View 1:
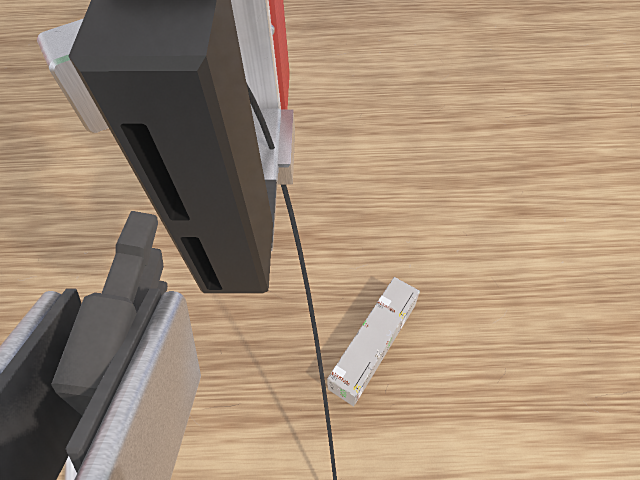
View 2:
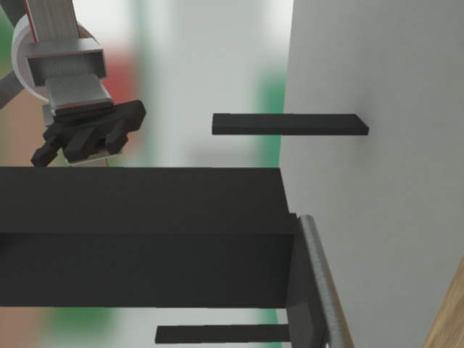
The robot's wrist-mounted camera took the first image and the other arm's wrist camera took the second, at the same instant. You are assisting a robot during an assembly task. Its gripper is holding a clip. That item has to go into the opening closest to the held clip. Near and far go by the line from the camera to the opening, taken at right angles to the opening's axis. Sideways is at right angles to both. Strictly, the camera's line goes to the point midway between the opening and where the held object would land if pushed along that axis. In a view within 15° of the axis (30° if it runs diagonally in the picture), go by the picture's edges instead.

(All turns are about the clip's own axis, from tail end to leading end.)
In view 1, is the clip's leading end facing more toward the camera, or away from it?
Away
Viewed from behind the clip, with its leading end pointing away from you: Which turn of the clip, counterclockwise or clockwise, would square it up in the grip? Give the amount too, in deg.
13° counterclockwise
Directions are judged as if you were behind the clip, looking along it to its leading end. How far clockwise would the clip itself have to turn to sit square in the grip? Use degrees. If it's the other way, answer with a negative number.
-13
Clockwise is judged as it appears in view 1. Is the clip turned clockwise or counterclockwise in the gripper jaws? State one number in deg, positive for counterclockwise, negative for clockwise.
-13
